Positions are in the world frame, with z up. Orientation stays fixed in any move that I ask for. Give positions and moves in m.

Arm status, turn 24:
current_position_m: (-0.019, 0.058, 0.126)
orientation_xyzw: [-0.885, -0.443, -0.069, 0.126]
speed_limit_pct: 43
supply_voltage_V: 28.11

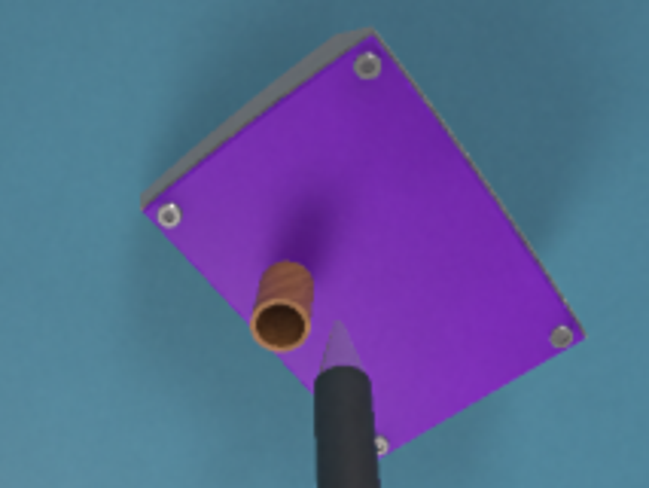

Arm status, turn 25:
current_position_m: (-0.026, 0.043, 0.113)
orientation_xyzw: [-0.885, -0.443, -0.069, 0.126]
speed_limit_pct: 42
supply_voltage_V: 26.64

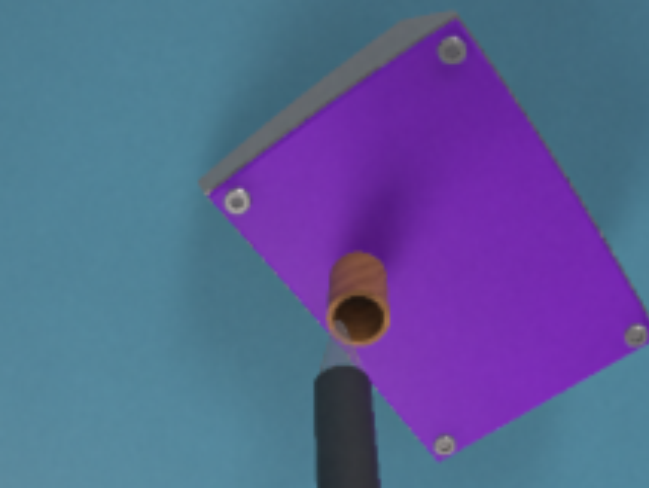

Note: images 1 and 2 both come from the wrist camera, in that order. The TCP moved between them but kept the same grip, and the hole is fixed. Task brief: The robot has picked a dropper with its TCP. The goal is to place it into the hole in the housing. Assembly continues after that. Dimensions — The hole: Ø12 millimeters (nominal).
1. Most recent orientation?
[-0.885, -0.443, -0.069, 0.126]
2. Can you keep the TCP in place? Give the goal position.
(-0.026, 0.043, 0.113)
